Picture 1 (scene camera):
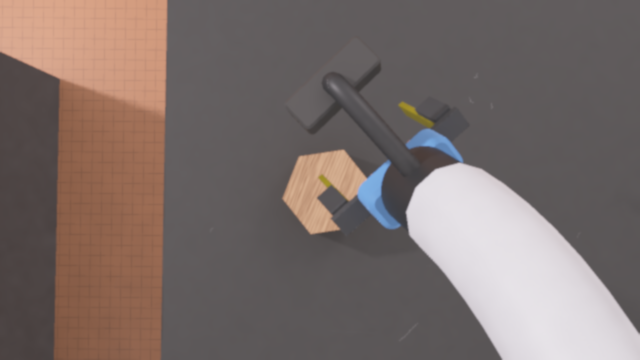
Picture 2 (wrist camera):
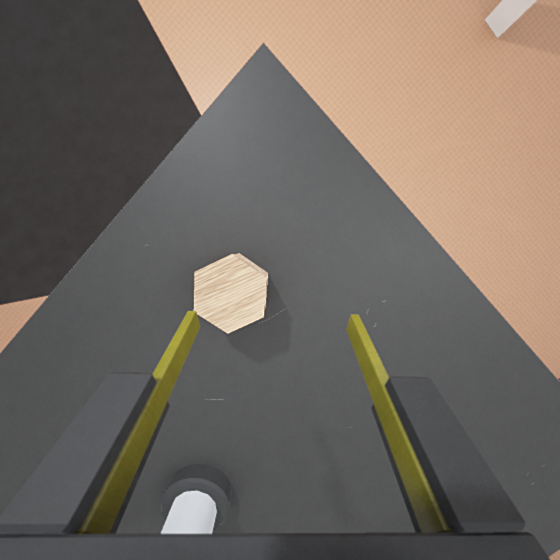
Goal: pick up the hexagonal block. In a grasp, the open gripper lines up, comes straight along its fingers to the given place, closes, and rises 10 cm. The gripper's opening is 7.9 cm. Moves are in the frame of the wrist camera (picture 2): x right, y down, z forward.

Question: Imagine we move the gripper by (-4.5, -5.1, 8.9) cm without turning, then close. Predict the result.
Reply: It slips out as the fingers close.
